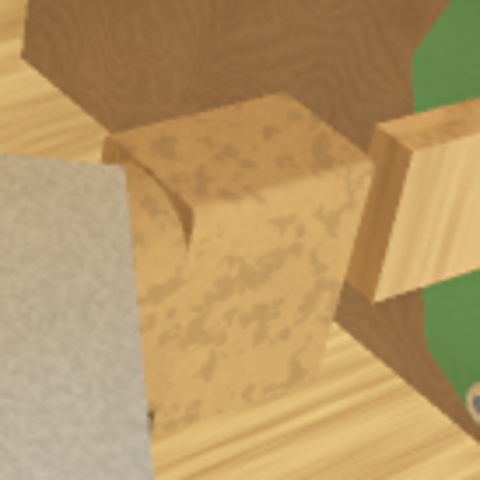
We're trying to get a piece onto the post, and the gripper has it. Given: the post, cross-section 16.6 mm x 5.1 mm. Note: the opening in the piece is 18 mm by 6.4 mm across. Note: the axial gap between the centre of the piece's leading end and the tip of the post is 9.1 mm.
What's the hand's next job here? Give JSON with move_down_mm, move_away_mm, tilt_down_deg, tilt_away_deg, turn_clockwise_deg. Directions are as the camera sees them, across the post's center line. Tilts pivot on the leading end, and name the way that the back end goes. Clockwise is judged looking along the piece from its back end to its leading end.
{"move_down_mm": -0.2, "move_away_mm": 0.2, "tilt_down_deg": 0, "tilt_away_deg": 0, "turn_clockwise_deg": -1}
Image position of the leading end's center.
(300, 239)
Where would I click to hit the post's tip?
(374, 215)
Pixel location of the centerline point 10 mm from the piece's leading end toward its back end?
(212, 265)
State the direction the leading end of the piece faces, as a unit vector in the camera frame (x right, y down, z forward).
[0.86, -0.24, 0.46]
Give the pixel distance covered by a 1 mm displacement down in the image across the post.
10.8
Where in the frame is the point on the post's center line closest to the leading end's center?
(298, 237)
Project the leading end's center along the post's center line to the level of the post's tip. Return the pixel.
(376, 216)
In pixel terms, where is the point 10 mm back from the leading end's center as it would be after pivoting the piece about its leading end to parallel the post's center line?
(212, 265)
